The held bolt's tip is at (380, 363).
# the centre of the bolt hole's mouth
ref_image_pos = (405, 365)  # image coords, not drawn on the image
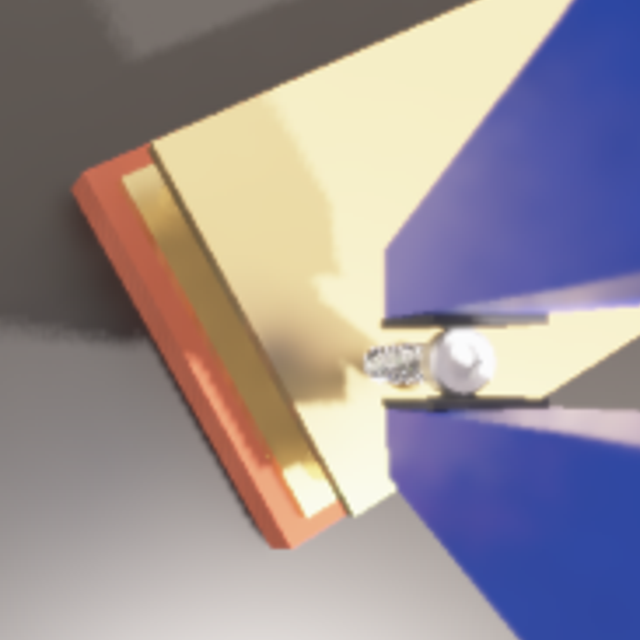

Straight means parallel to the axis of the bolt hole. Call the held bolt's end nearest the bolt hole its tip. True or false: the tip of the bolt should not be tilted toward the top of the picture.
True

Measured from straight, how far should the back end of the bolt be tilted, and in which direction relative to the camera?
6°, away from the camera

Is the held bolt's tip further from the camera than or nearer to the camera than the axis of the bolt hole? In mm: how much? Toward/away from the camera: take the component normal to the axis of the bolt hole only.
4 mm nearer

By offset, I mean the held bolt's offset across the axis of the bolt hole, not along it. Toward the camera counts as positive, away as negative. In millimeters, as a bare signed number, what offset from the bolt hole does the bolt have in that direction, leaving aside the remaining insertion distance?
4

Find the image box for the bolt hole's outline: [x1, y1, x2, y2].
[384, 343, 425, 388]

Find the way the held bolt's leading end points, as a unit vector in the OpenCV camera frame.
[-0.38, -0.01, 0.93]

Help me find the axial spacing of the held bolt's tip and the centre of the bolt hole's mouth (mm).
2

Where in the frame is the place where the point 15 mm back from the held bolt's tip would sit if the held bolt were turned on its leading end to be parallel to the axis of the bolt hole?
(429, 348)

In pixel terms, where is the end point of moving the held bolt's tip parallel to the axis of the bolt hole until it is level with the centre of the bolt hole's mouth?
(374, 365)

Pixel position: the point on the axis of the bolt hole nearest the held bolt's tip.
(411, 364)
